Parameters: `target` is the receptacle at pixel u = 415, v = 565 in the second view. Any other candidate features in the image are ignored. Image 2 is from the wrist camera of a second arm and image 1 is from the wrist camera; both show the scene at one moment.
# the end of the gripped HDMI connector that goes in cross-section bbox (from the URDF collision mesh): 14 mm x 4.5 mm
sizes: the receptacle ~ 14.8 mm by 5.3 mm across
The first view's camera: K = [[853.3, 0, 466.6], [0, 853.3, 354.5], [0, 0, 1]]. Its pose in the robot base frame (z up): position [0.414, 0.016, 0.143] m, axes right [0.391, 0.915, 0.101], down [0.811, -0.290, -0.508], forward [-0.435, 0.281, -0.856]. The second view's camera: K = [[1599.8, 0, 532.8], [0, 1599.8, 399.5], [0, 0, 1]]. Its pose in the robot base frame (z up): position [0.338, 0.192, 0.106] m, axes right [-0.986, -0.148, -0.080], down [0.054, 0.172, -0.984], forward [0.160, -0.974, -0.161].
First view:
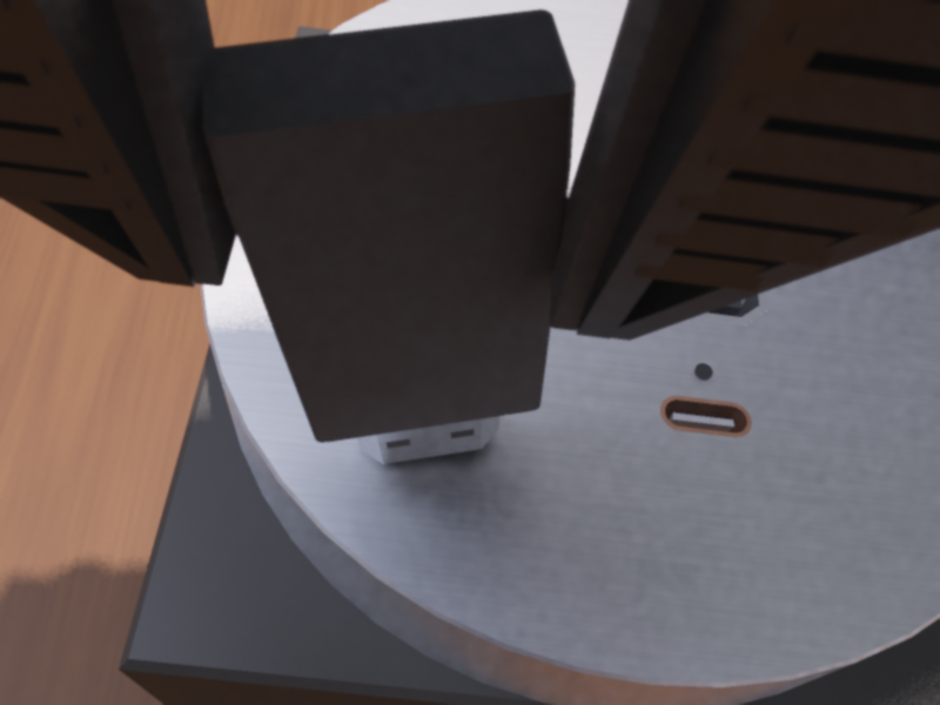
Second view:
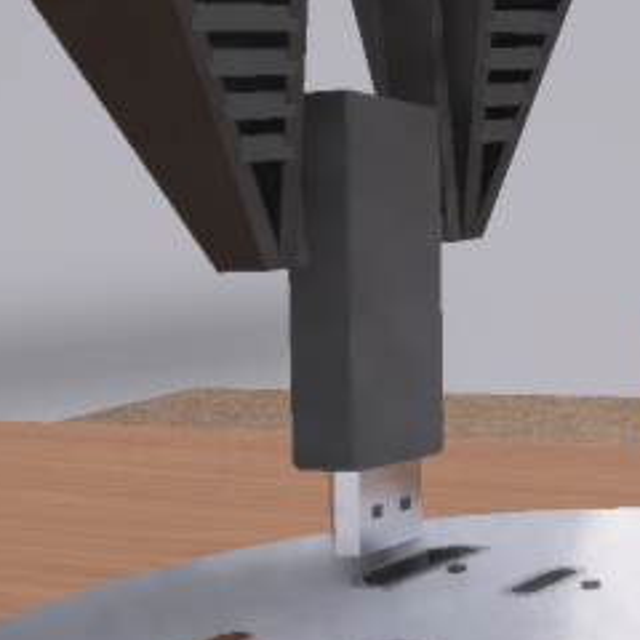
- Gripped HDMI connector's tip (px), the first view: (429, 437)
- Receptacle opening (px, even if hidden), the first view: (446, 385)
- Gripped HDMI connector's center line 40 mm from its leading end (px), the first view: (395, 148)
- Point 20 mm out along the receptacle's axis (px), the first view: (465, 273)
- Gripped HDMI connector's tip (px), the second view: (373, 547)
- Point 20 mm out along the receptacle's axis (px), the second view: (397, 370)
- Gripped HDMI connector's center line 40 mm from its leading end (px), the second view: (366, 160)
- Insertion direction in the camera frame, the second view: [0.08, 0.98, 0.16]
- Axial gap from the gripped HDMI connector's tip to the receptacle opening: 1.0 mm
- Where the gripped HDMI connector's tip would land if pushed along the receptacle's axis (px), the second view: (374, 556)
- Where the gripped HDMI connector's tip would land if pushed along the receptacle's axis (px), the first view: (428, 441)
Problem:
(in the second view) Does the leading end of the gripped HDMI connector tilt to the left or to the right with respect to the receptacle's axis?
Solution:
Left
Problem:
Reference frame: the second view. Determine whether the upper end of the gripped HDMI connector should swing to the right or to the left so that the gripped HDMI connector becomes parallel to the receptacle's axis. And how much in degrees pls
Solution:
Left, 4.6°
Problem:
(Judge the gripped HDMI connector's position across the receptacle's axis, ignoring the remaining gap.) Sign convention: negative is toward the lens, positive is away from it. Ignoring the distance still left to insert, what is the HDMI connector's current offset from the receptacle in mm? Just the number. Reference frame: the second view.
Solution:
5.4
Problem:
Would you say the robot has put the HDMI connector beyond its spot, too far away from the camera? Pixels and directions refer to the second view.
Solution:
Yes
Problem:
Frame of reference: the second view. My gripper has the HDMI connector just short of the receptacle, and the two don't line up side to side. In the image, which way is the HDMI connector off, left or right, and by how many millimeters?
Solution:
Left, 4.1 mm
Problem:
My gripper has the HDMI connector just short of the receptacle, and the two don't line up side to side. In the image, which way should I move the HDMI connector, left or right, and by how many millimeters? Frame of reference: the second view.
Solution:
Right, 4.1 mm
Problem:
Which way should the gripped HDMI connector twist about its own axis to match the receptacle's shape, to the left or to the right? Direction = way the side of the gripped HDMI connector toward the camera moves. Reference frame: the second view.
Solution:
Left
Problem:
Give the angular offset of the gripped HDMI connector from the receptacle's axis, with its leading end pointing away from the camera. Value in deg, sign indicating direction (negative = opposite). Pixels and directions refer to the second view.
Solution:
-4.8
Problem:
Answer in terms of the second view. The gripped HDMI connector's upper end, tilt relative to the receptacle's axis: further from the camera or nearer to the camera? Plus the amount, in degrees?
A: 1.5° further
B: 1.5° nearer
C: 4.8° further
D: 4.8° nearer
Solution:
C
